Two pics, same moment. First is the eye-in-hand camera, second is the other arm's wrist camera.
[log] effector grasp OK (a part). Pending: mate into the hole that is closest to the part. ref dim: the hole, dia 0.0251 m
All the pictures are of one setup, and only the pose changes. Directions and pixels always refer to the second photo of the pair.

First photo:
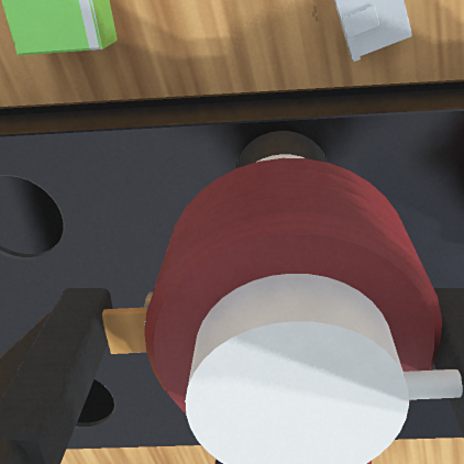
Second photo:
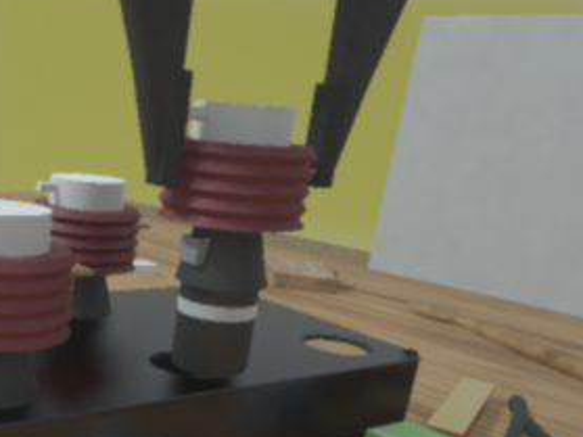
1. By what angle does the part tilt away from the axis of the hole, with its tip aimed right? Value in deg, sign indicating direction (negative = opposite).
1
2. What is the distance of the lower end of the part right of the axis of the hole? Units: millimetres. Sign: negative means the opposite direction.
7
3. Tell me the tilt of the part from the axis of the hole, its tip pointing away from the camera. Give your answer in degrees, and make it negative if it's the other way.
1

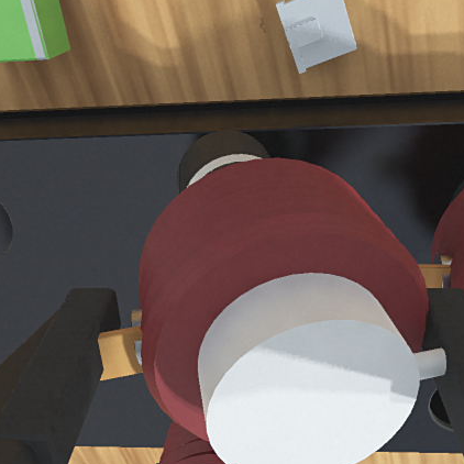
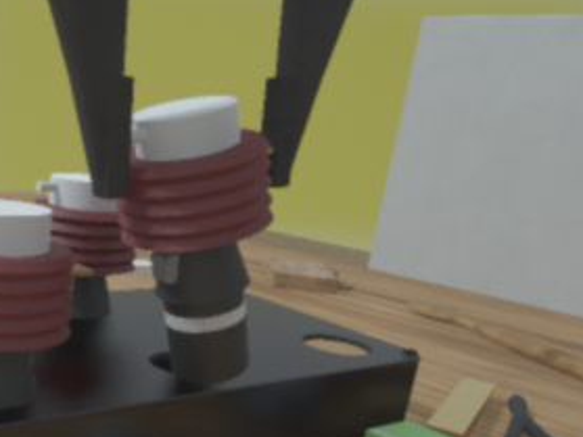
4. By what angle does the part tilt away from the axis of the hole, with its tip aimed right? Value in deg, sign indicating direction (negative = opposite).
13
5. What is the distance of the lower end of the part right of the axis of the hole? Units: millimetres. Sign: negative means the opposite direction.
7
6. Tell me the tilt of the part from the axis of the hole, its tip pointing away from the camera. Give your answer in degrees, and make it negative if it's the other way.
10

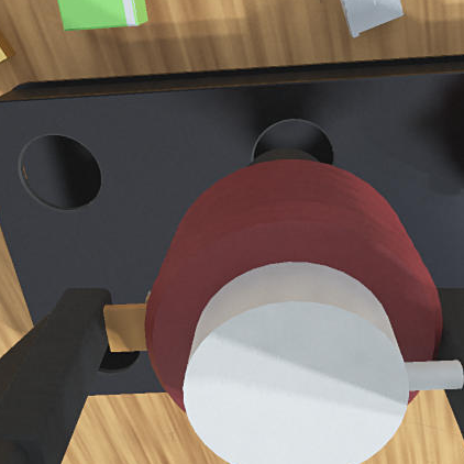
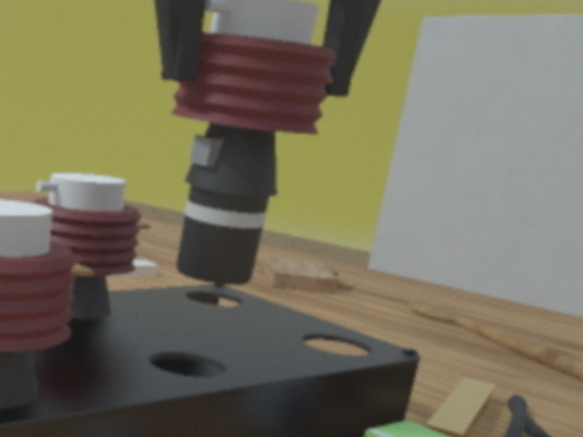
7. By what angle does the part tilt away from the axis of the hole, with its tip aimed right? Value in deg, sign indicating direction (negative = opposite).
-3
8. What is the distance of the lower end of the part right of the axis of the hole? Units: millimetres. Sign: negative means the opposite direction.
4
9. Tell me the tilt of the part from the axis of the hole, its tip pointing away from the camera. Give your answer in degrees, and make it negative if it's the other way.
2

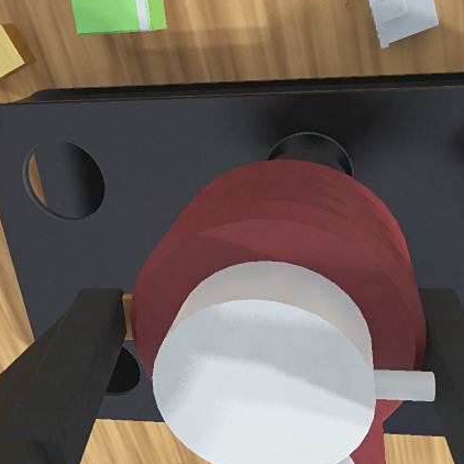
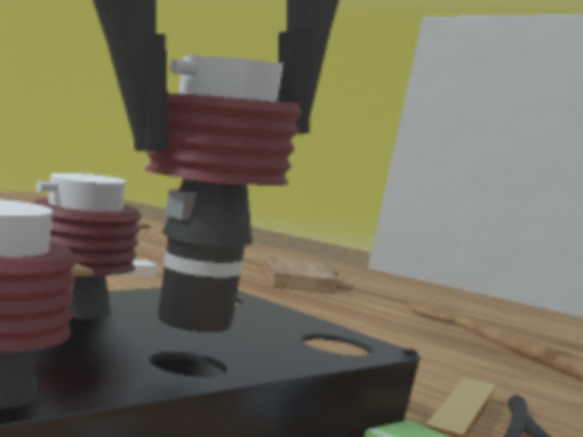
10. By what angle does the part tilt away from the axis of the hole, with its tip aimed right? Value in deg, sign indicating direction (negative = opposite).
0
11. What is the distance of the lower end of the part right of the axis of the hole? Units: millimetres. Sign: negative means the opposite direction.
0
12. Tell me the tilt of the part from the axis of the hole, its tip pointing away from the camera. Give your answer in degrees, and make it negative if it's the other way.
0

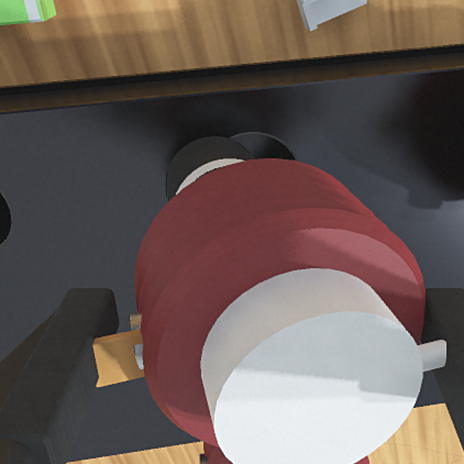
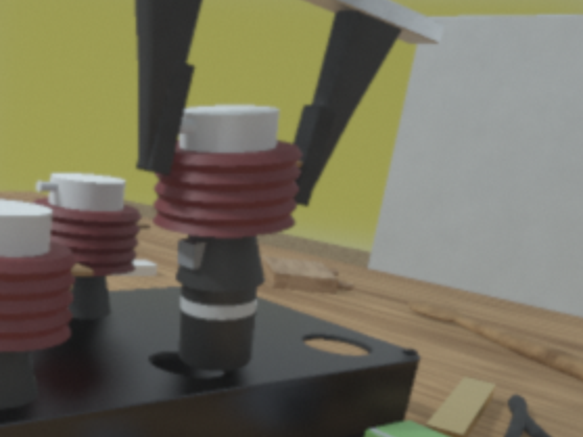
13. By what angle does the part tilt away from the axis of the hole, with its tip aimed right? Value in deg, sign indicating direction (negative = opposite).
5
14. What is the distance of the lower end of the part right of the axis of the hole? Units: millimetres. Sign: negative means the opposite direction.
9
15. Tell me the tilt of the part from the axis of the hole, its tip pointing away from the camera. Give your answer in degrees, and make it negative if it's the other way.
5
